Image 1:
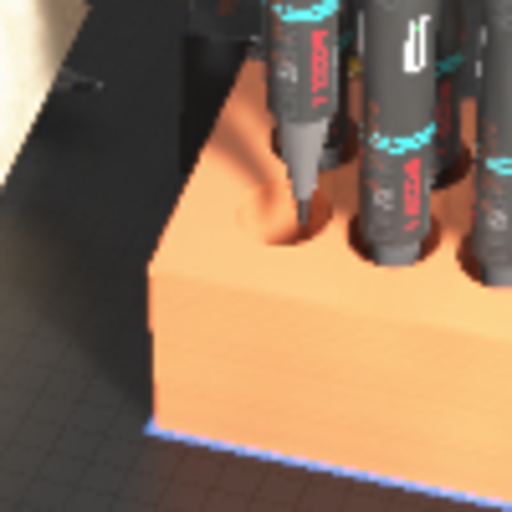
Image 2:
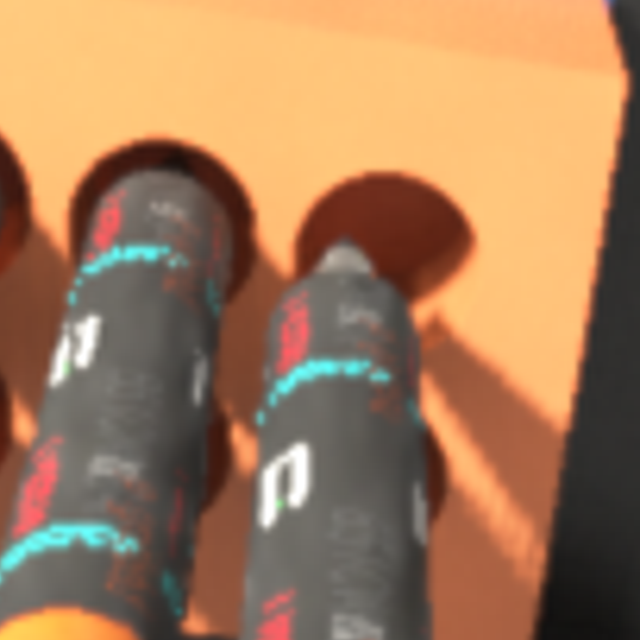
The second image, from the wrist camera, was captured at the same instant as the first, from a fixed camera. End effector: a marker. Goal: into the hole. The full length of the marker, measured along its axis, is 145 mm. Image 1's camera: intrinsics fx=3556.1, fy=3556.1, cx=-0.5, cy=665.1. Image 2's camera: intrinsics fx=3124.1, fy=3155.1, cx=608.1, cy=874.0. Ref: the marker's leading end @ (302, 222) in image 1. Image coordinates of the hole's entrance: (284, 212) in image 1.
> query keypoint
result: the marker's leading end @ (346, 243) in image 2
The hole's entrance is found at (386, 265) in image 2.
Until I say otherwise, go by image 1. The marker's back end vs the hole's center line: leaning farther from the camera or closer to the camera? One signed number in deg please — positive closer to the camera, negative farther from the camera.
0
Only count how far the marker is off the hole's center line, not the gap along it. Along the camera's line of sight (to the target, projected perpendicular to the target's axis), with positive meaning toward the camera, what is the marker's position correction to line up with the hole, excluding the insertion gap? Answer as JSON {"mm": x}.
{"mm": -2.7}
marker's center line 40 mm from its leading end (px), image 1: (301, 55)
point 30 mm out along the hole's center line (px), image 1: (282, 89)
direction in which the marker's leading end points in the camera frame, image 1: [0.07, 0.64, 0.76]
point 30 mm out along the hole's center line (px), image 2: (387, 369)
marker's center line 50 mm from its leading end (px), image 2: (341, 425)
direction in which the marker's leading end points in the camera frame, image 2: [-0.07, -0.47, 0.88]
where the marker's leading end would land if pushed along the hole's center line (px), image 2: (346, 243)
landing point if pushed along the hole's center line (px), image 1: (302, 222)
